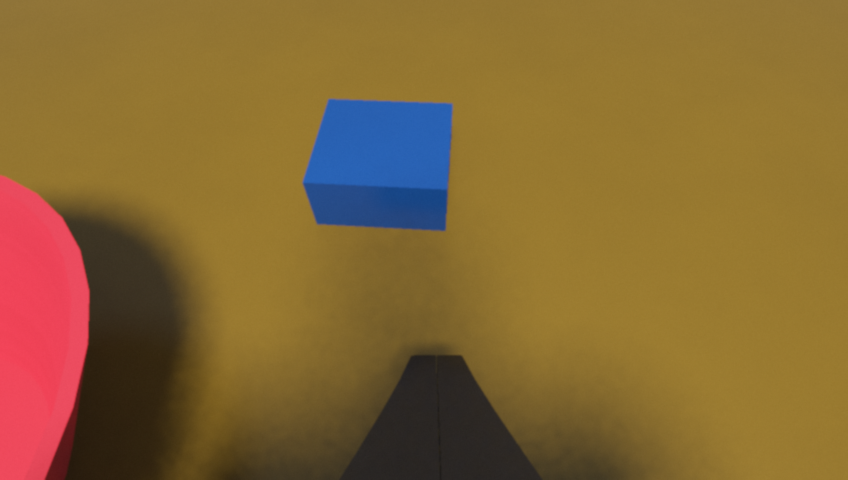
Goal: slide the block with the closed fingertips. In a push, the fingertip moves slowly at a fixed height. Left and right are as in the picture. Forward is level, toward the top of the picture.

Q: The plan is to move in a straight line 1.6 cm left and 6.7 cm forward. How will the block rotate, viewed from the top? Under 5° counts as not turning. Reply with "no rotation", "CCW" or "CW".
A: no rotation

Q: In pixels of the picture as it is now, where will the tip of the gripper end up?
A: (389, 180)

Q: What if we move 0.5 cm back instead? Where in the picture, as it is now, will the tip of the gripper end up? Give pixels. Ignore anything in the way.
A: (436, 380)
